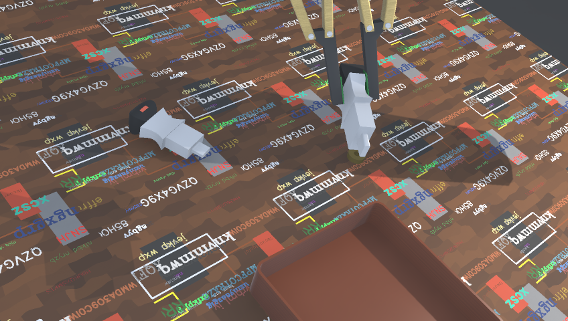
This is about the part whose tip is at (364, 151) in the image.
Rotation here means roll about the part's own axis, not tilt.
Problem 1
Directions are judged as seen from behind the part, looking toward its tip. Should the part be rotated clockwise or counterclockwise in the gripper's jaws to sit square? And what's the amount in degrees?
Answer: 19 degrees clockwise
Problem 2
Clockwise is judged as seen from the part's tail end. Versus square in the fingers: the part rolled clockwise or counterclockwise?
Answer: Counterclockwise
